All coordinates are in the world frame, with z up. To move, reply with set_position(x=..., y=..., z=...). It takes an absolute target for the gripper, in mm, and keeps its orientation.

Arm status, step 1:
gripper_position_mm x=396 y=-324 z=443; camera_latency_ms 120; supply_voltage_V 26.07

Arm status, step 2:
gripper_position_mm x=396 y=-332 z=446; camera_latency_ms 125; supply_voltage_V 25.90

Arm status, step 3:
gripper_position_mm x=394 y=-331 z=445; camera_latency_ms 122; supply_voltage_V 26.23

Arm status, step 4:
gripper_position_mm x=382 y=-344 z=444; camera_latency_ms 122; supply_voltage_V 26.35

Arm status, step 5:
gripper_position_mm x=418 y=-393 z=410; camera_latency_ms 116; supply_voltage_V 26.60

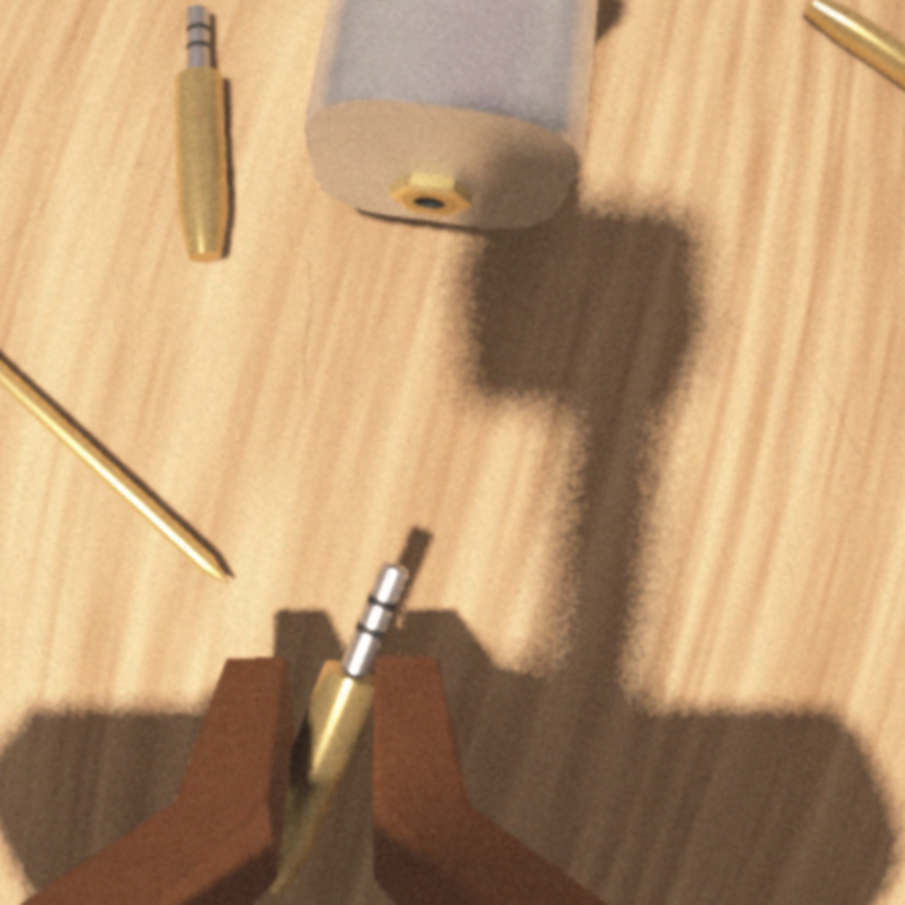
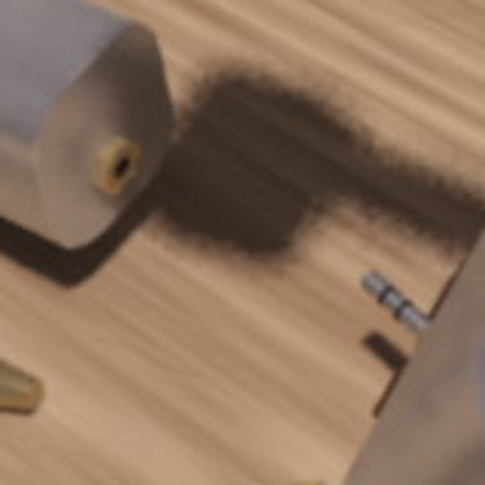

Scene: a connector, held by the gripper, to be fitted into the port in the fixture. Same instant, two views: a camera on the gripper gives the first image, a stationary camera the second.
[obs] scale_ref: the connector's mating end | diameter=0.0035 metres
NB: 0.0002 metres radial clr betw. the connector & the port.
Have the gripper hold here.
set_position(x=418, y=-393, z=410)
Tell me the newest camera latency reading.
116 ms
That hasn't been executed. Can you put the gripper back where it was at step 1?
set_position(x=396, y=-324, z=443)
